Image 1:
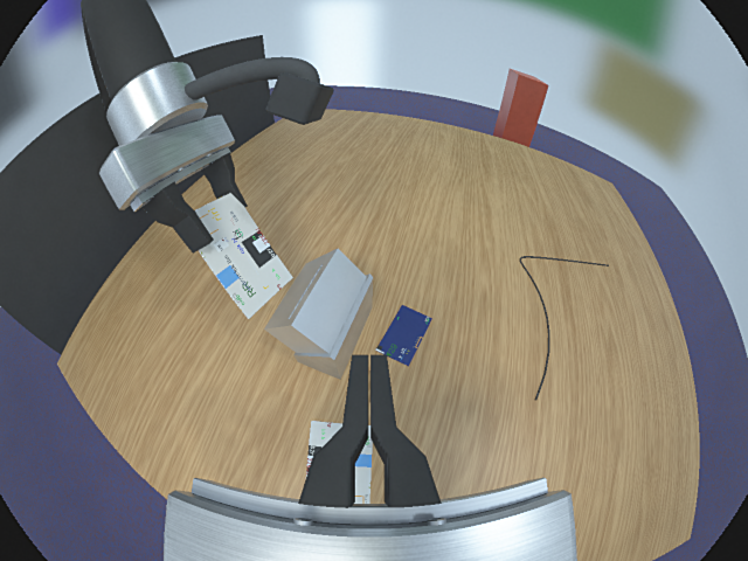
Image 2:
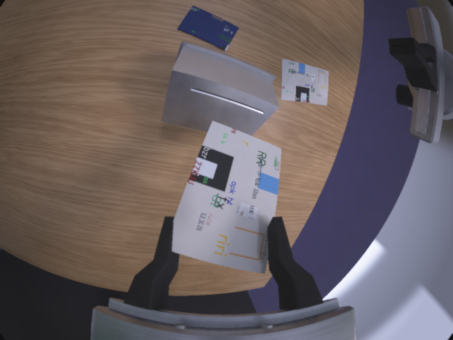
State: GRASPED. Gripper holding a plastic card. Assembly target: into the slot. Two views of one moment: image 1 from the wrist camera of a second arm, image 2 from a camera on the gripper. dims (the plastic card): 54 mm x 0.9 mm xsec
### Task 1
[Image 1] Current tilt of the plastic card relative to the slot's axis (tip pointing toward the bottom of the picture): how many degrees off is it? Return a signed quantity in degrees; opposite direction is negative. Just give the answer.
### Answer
+12.5

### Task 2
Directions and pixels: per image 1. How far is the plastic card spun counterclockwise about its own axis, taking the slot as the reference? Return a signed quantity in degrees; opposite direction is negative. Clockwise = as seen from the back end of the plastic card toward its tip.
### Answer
+7.6

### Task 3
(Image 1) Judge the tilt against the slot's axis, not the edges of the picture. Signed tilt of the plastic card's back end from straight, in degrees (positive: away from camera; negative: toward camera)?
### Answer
+6.0°

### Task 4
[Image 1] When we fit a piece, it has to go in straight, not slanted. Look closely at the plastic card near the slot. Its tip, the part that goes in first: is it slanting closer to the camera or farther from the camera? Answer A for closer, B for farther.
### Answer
A

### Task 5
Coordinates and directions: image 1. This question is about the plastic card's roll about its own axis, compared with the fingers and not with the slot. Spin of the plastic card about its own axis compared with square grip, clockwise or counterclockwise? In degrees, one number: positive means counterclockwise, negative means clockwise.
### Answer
-15.7

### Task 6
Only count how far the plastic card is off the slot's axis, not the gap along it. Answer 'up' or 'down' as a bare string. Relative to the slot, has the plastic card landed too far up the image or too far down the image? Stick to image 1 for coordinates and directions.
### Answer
down

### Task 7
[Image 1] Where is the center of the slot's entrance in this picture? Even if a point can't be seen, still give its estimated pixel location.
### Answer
(306, 289)

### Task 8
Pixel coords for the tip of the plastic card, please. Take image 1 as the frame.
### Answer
(272, 296)

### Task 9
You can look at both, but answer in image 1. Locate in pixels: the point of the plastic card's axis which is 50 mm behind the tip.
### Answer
(233, 242)

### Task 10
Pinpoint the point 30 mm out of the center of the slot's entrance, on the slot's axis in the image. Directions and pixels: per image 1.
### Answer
(277, 264)

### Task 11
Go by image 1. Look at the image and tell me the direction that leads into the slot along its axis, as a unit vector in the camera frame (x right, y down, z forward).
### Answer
[0.62, 0.64, 0.45]

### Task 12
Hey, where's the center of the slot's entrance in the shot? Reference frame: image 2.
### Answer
(230, 100)

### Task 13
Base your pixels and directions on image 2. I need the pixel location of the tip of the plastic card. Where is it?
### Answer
(248, 134)

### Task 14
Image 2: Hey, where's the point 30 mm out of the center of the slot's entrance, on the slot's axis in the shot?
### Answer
(230, 134)

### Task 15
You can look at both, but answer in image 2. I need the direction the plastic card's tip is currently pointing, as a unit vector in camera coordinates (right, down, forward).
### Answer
[0.23, -0.83, 0.50]

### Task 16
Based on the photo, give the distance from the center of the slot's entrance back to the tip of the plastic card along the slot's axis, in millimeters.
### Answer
17 mm

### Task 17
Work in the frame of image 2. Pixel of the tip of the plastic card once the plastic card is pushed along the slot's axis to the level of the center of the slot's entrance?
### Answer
(247, 117)

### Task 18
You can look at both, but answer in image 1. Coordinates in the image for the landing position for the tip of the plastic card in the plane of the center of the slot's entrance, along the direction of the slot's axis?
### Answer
(288, 310)

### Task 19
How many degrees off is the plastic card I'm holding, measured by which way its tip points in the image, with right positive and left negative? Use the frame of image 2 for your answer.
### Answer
12.2°
